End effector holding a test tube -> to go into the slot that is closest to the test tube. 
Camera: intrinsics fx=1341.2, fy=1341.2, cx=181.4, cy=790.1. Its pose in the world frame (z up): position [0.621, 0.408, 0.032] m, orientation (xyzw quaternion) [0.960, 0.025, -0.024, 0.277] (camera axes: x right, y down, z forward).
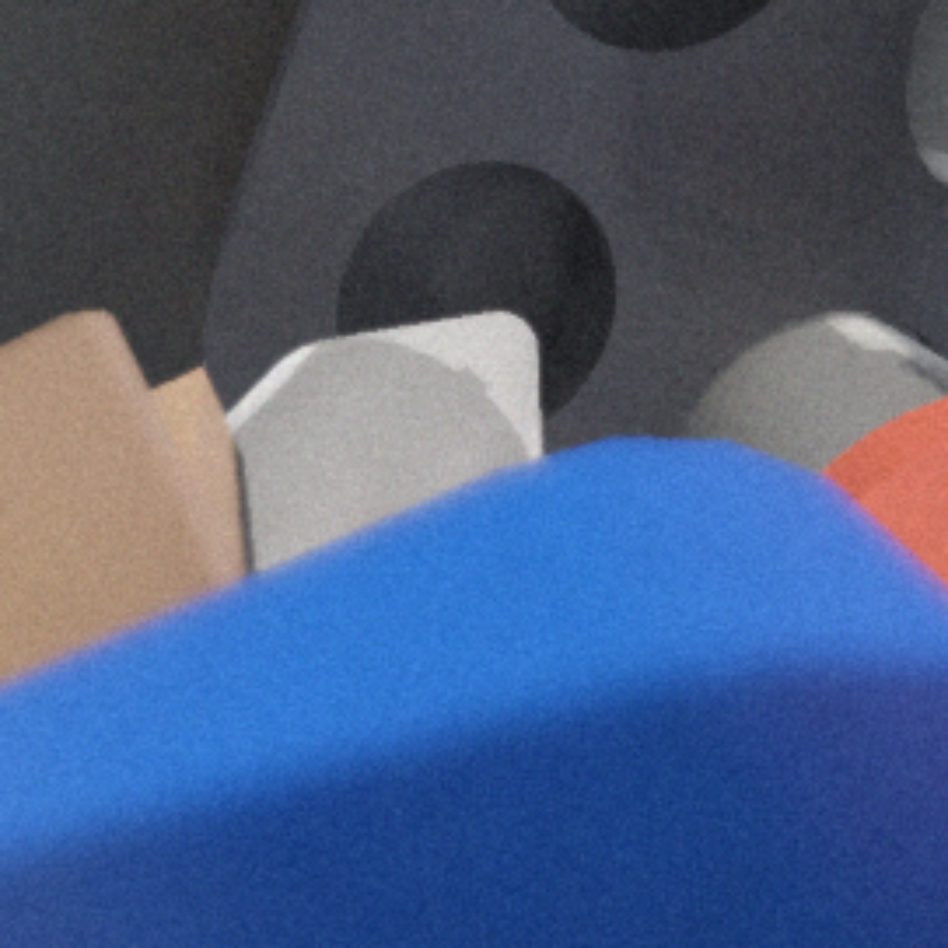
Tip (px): [502, 346]
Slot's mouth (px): [474, 312]
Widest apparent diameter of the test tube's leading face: 73 px
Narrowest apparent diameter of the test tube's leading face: 63 px
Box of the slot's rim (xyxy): [336, 161, 615, 447]
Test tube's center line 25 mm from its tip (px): [373, 505]
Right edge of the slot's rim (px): [614, 314]
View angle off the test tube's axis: 36°
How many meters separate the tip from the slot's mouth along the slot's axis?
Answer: Unclear when looking along the axis: roughly 0.004 to 0.019 m. A side view would help.
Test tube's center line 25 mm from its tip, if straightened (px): [552, 434]
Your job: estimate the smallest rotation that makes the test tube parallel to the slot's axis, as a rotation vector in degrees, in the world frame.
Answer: [-18, 28, 0]
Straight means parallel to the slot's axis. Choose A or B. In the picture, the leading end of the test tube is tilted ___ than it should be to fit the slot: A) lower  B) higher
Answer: B
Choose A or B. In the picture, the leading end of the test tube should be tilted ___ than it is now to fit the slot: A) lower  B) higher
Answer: A
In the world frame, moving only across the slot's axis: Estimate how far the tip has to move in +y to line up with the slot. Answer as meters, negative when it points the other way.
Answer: -0.001
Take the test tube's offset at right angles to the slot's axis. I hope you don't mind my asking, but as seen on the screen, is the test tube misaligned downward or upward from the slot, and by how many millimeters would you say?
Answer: Upward, 1 mm
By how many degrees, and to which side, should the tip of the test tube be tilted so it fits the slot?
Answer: 28° to the left
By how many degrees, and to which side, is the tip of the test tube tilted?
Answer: 28° to the right
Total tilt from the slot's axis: 33°
